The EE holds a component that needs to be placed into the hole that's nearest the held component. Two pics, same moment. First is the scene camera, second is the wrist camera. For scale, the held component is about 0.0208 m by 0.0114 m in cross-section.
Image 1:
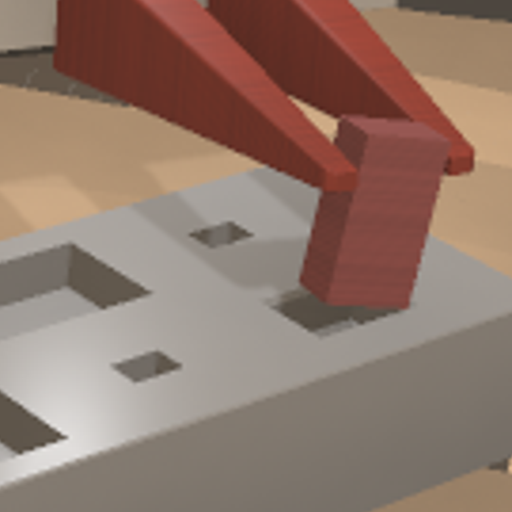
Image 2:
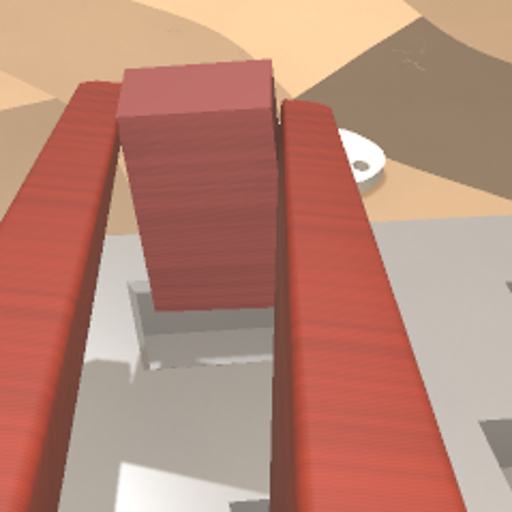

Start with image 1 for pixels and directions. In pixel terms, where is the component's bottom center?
(353, 295)
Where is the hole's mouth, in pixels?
(339, 303)
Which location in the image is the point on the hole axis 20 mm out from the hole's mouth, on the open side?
(348, 217)
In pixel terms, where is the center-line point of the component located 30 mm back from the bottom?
(387, 161)
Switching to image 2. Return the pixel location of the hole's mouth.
(226, 318)
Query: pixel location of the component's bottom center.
(224, 282)
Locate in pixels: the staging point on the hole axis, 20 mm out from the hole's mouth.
(238, 216)
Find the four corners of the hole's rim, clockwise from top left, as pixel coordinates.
(135, 286), (294, 277), (321, 351), (150, 363)
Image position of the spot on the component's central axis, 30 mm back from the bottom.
(201, 129)
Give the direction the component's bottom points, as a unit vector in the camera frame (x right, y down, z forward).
[0.14, 0.80, 0.58]
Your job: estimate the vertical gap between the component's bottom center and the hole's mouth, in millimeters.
4 mm
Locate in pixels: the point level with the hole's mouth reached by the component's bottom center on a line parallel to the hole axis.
(222, 300)
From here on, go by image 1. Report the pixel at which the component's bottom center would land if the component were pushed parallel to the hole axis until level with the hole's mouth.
(351, 311)
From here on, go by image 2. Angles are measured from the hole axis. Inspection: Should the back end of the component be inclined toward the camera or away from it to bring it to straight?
The back end should be inclined 4° away from the camera.
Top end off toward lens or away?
toward
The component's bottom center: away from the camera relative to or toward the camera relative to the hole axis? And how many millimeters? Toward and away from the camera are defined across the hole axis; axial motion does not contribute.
Away, 4 mm
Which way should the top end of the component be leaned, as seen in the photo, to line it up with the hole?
Right
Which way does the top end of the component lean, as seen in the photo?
Left
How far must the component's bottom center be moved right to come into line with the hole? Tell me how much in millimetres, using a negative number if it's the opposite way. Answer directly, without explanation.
1
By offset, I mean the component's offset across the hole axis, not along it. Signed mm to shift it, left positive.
-1 mm
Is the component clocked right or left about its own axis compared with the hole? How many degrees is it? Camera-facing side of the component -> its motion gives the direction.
Left, 14°
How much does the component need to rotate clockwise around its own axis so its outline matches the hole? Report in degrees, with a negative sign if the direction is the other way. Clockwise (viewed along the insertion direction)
-14
